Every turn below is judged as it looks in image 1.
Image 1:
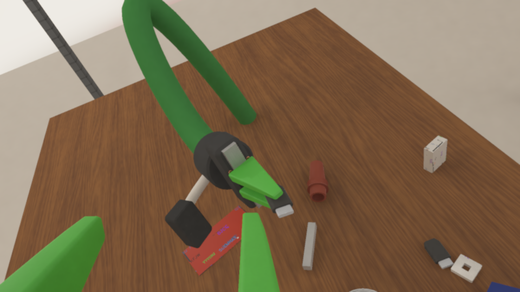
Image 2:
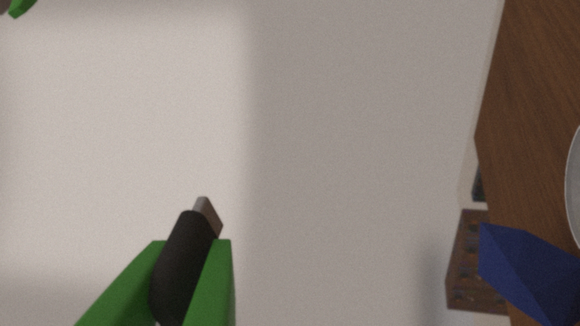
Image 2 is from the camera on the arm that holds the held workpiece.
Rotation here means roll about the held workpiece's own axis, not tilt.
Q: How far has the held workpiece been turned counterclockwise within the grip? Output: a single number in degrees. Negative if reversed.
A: -16.3
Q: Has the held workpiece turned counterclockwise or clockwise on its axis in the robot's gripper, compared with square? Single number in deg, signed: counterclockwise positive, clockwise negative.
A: -16.3
